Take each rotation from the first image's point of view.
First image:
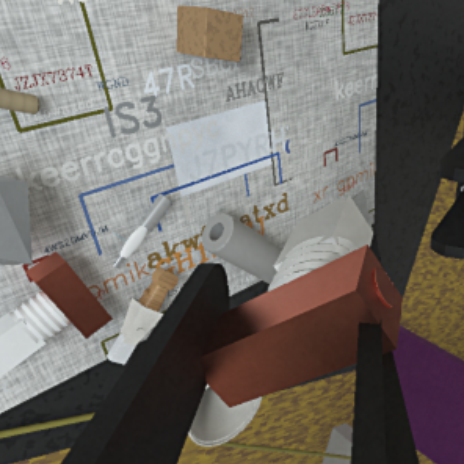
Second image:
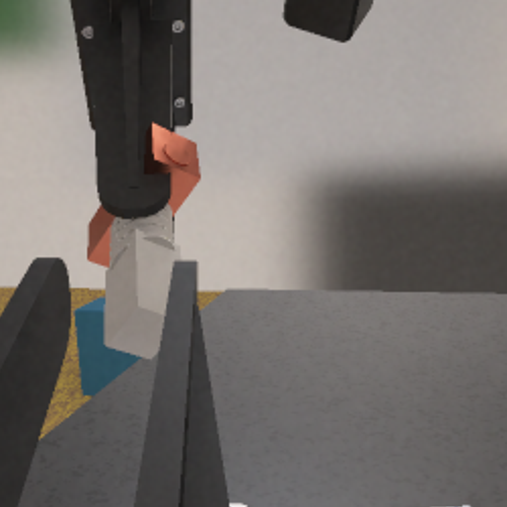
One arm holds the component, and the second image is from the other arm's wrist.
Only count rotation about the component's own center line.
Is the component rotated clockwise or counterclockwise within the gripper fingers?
counterclockwise
